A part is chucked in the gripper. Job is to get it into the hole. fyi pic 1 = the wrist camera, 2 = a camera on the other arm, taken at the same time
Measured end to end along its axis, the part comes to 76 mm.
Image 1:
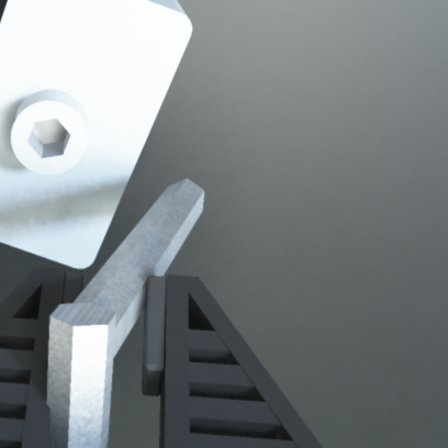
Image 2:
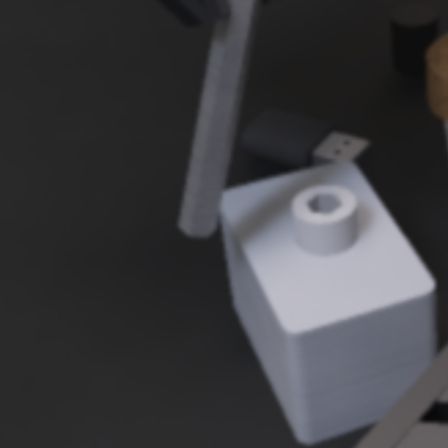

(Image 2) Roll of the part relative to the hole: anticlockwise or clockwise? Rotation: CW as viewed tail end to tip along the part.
anticlockwise
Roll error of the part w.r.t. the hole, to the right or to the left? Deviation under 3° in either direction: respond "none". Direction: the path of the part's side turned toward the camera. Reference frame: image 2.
right
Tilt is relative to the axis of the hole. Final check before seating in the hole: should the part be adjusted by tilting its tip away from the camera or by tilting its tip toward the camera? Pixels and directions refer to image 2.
It should be adjusted by tilting its tip 3.8° away from the camera.
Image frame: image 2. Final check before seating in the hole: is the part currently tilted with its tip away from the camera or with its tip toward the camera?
It is tilted with its tip 3.8° toward the camera.
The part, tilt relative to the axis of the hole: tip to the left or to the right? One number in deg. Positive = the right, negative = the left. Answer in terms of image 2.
-16.1
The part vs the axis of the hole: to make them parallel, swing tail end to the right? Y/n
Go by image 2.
no
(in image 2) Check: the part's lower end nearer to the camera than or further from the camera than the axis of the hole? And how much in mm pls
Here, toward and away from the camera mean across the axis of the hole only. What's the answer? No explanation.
4.6 mm nearer
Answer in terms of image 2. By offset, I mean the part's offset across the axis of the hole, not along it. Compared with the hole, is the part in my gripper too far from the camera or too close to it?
It's too close to the camera.
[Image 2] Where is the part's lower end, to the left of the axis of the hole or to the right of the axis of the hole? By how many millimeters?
27.7 mm left
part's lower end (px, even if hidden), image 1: (185, 197)
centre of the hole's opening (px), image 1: (49, 138)
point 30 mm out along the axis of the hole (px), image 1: (41, 193)
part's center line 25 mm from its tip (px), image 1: (159, 234)
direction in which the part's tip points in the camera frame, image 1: [0.34, -0.31, 0.89]
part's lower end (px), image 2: (197, 229)
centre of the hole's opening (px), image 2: (324, 203)
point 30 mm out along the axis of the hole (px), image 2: (313, 90)
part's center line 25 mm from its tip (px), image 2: (216, 129)
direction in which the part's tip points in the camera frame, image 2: [-0.28, 0.85, 0.44]
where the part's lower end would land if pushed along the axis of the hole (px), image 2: (197, 233)
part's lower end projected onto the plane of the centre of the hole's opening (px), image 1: (185, 195)
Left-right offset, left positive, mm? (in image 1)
-24.2 mm
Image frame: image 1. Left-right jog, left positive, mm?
24.2 mm
